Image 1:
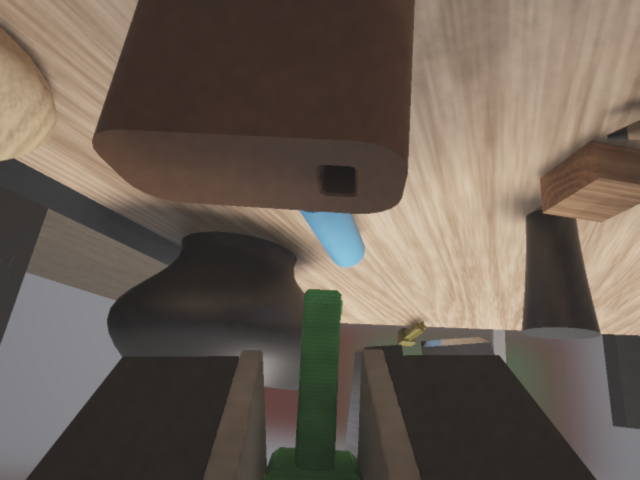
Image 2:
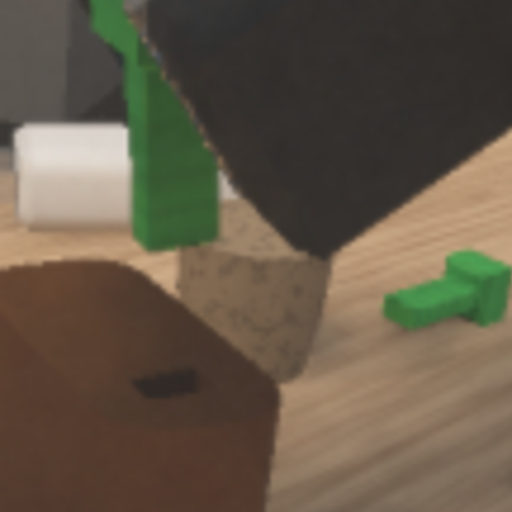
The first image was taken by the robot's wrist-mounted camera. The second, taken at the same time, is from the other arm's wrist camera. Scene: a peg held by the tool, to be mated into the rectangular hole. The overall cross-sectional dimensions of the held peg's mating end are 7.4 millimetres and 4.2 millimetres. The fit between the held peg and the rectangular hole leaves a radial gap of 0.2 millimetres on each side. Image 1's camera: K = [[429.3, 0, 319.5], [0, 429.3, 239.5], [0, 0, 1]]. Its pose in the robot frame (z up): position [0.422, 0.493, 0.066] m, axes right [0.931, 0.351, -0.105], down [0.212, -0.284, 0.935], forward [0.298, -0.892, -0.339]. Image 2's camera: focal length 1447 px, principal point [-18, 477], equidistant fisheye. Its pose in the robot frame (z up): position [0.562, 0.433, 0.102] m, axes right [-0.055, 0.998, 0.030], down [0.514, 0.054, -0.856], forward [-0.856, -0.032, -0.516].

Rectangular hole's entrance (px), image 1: [337, 182]
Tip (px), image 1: [322, 292]
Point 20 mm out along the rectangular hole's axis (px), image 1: [321, 338]
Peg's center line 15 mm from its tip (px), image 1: [316, 425]
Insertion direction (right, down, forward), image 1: [0.10, -0.93, 0.34]
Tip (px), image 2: [176, 240]
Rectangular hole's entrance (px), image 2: [174, 381]
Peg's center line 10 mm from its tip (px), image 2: [174, 139]
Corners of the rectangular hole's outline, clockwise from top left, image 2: [127, 377], [198, 366], [221, 386], [149, 398]
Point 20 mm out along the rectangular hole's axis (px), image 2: [194, 183]
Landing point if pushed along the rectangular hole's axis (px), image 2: [162, 381]
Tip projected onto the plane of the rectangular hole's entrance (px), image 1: [334, 185]
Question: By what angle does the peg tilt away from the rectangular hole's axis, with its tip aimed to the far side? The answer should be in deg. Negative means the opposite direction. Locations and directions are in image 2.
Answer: 6.1
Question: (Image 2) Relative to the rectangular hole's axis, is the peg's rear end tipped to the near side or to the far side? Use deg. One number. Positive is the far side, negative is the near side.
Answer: -6.1
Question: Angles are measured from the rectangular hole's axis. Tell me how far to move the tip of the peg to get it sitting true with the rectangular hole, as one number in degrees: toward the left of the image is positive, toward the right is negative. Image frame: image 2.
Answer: 5.5°
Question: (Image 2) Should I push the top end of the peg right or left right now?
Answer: Right
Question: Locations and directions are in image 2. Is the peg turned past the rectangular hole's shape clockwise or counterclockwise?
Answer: clockwise
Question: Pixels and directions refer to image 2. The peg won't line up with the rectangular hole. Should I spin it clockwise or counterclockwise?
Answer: Spin it 5.3° counterclockwise.
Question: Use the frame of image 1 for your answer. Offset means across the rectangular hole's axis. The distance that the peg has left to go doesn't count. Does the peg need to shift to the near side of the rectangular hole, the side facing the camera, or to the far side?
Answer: near
